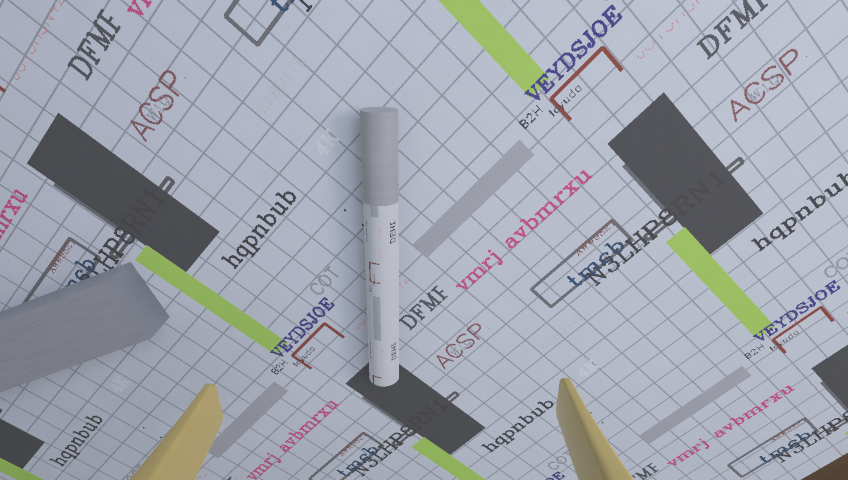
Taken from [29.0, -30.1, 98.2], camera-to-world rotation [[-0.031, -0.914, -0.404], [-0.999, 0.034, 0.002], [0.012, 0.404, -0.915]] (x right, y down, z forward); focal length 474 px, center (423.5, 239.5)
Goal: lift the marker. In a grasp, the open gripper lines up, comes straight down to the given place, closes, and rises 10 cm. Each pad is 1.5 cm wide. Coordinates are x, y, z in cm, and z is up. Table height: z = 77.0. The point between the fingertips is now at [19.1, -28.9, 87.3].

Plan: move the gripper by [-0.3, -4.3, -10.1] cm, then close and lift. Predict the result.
A finger hits the marker on the way in.

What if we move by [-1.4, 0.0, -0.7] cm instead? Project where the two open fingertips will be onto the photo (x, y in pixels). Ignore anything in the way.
[237, 418] and [547, 413]

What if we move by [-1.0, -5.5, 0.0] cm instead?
[406, 421] and [734, 415]

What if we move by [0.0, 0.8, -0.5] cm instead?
[199, 390] and [526, 384]
